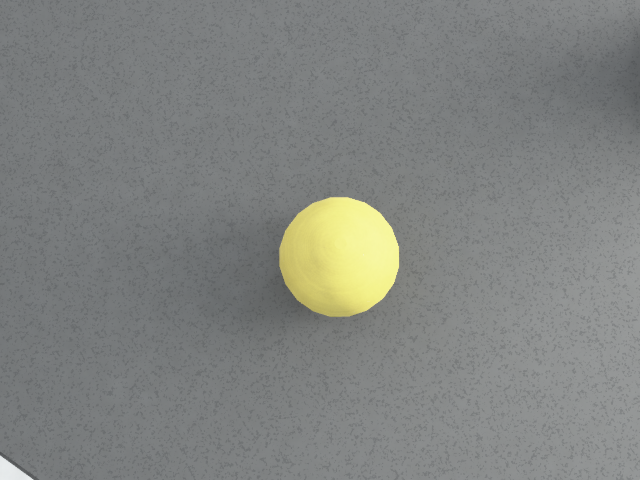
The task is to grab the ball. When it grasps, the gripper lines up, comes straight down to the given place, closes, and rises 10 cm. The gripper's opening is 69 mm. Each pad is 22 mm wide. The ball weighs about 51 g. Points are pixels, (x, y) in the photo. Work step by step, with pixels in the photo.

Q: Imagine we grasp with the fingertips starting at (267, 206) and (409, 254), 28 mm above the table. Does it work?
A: Way in: clear.
The fingers overlap it by 27 mm from their tips.
Width at the pads: 53 mm
Once gripped, the pads press on it about 5° from head-on.
Weight: about 51 g
Center of mass: (339, 257), 12 mm horizontally from the middle of where it's gripped
The pads can hold that.
Answer: Yes
